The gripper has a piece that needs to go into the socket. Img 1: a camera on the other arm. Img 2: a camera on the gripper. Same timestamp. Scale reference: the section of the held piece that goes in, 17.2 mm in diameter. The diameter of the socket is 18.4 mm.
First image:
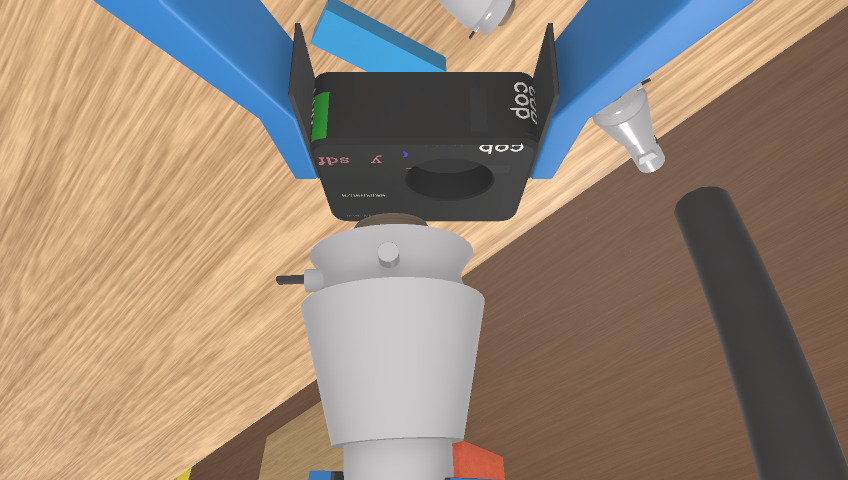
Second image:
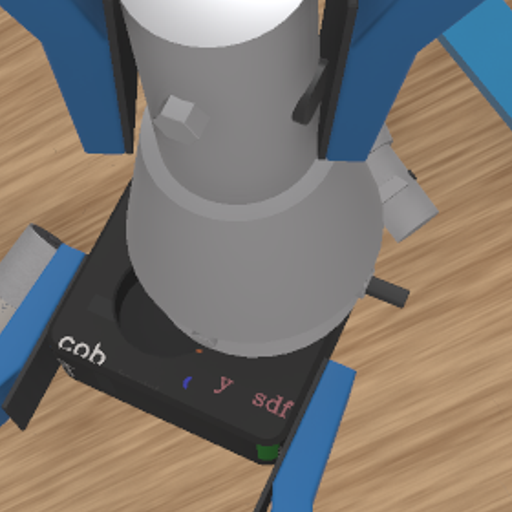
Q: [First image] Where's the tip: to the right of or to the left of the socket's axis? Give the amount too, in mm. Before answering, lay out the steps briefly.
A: Tip at (391, 229), socket at (448, 181)
Gap along the axis ≈ 6.7 mm
Pushed straight in, it lands at (391, 201)
Its miss has a component of 56.7 px left
Scale that way ≈ 4.59 px/mm
Offset = 56.7 / 4.59 = 12.4 mm
Answer: 12.4 mm left

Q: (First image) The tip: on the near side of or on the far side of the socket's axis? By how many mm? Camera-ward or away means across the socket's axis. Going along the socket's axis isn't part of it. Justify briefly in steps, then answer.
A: The first image: tip at (391, 229), socket at (448, 181)
The second image: tip at (260, 267), socket at (168, 303)
Let g be the gap along the axis, d the offset away from the first image's camera, and s the offset to the right in the first image
s ≈ -12.3 mm
In the first image it looks 10.2 mm out along the axis: 0.89 g + 0.46 d + 0.03 s = 10.2
In the second image it looks 15.9 mm across the axis (right is positive): 0.63 d - 0.77 s = 15.9
Solving: g = 6.6 mm, d = 10.2 mm
Answer: 10.2 mm to the far side

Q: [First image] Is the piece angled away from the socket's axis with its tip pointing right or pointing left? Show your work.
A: Tip at (391, 229)
30 mm back along its center line: (395, 364)
If it were straight, that would be at (388, 365)
The difference has a component of 7.4 px right
At about 4.96 px/mm, that's 7.4 / 4.96 = 1.5 mm
Its back end leans asin(1.5 / 30) = 3° that way, so its tip points left
Answer: Left

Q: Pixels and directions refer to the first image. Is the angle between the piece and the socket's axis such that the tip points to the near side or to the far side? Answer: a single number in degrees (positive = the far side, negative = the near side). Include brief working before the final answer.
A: If it were straight, the piece would be seen about 67° from end-on
It's seen about 66° from end-on
Its back end leans 67 - 66 = 1° to the near side, so its tip points to the far side
Answer: 1
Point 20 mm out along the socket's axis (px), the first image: (450, 271)
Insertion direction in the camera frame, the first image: [0.00, -0.93, 0.37]
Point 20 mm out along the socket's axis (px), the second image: (158, 257)
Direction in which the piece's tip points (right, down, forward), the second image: [0.10, 0.36, 0.93]
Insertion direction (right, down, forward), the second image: [0.05, 0.36, 0.93]
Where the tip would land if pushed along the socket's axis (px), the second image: (260, 282)
